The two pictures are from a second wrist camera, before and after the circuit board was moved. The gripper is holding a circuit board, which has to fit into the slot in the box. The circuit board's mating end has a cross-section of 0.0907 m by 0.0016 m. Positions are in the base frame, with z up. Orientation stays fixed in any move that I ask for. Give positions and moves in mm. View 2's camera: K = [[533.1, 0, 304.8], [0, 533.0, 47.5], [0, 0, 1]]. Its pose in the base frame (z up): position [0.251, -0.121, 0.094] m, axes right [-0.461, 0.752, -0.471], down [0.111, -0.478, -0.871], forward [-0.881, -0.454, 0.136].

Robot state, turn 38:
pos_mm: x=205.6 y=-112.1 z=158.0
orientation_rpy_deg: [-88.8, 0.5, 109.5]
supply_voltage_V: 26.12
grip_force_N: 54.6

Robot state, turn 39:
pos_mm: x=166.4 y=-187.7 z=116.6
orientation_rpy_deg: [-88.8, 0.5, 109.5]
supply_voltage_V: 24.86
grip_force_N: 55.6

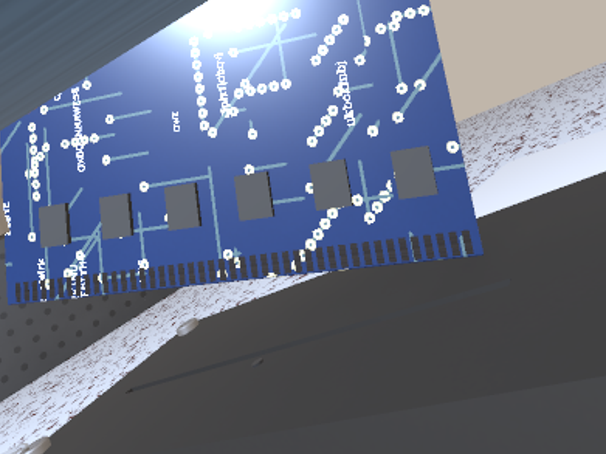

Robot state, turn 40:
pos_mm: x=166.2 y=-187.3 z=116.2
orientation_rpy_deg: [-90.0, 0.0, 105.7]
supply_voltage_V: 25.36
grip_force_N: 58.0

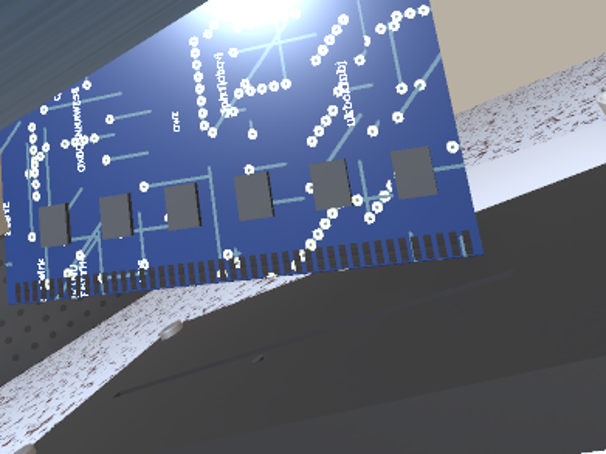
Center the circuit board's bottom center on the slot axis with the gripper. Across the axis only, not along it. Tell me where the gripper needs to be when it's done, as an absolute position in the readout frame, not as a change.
x=164.3 y=-185.0 z=116.2
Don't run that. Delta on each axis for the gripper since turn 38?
x=-39.4 y=-75.2 z=-41.8
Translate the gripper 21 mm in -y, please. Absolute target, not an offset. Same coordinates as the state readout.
x=166.2 y=-208.3 z=116.2
